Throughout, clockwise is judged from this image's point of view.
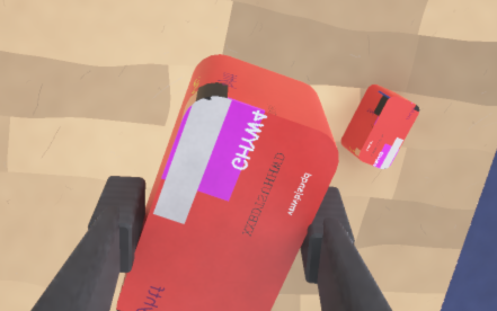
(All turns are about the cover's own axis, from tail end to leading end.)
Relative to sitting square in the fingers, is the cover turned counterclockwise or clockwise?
clockwise
